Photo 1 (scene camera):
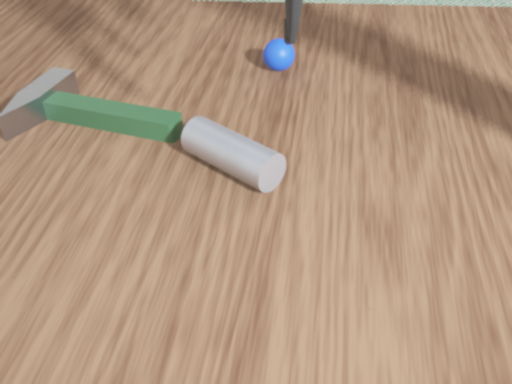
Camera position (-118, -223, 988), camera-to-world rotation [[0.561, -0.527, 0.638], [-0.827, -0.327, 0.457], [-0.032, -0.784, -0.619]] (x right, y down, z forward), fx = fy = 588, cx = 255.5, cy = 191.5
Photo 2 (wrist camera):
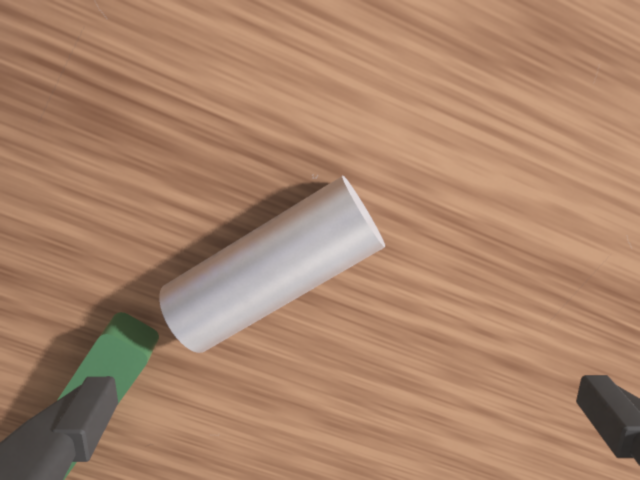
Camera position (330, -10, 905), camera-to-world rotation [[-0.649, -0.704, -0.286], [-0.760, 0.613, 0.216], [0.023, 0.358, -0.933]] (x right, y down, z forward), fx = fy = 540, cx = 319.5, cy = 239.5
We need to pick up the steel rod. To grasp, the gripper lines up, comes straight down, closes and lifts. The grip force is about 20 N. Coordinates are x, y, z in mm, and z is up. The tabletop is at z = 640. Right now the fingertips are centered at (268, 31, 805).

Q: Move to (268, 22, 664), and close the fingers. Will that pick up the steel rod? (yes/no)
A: no
